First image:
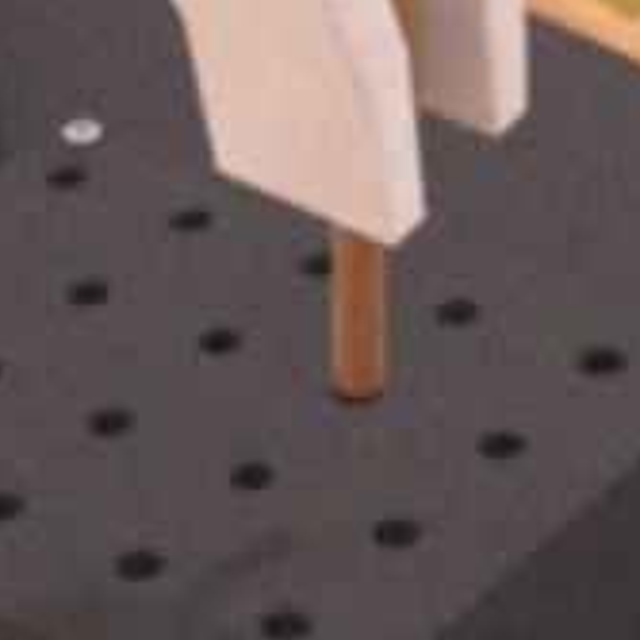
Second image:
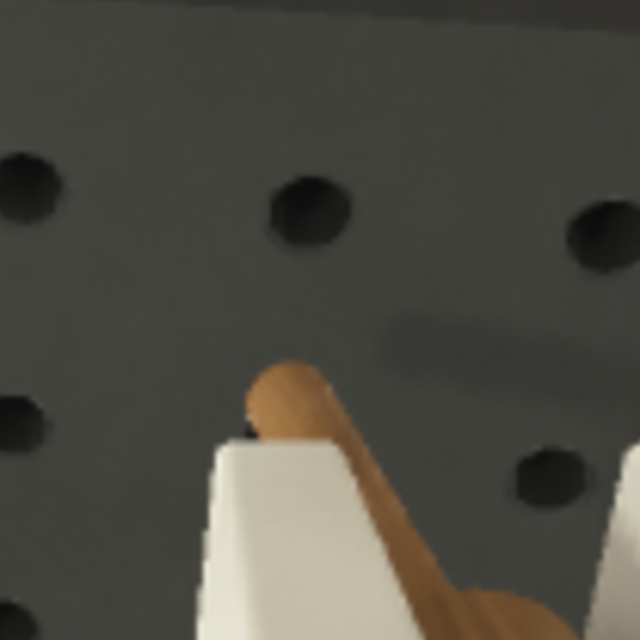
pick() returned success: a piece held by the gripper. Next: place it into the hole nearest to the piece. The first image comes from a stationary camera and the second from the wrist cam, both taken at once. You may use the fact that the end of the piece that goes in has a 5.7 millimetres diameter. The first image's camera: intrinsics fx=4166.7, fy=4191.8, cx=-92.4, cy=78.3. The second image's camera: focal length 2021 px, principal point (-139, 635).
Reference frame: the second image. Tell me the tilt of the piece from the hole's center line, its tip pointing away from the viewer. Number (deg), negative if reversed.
11
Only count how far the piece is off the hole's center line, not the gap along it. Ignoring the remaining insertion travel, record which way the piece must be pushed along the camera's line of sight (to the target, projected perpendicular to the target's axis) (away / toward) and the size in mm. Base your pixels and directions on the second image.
Toward, 4.3 mm
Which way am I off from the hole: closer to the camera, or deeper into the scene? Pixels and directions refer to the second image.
Deeper into the scene.
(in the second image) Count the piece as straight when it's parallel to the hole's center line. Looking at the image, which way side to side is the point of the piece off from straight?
Left
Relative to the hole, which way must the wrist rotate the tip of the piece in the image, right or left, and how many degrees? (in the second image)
Right, 12 degrees
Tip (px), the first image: (359, 377)
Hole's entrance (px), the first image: (396, 530)
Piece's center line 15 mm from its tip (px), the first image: (358, 291)
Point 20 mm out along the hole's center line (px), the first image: (388, 386)
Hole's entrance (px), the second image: (309, 216)
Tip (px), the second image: (288, 401)
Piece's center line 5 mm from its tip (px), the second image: (303, 427)
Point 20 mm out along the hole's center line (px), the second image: (299, 350)
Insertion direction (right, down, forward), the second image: [0.20, -0.61, 0.76]
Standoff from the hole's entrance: 19.5 mm
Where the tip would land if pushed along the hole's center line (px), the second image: (299, 267)
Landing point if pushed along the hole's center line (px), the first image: (367, 517)
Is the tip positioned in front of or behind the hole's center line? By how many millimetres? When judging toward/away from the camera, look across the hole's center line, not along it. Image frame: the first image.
2.8 mm behind
